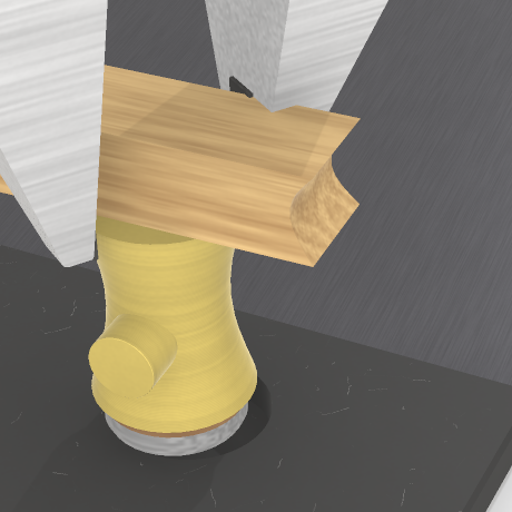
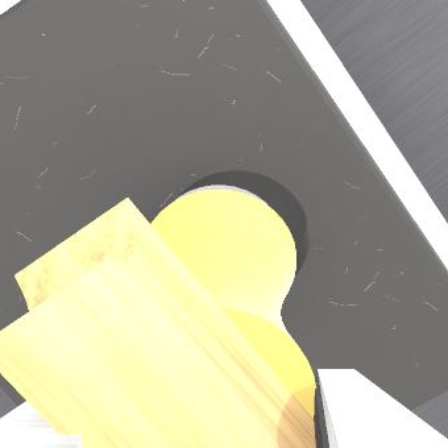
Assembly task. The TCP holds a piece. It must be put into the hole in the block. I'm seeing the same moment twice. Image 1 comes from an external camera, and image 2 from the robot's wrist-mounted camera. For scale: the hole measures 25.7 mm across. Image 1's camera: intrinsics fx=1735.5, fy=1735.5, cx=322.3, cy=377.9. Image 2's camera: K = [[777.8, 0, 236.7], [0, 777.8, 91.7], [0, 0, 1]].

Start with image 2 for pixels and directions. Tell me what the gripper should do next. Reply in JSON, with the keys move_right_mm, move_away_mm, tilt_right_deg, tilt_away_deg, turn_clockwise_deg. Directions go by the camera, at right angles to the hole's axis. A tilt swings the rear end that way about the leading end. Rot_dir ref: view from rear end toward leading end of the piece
{"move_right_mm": 2.9, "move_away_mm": -0.5, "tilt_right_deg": 0, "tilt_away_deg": 0, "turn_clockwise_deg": 0}
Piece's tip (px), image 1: (177, 410)
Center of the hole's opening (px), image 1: (192, 406)
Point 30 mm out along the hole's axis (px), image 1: (182, 252)
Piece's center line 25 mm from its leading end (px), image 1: (167, 283)
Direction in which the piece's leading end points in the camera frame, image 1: [0.00, 0.78, 0.62]
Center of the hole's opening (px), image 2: (236, 238)
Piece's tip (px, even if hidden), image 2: (219, 242)
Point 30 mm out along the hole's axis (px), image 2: (236, 341)
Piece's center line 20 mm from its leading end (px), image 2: (216, 306)
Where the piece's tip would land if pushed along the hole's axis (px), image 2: (219, 240)
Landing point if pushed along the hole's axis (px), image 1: (177, 414)
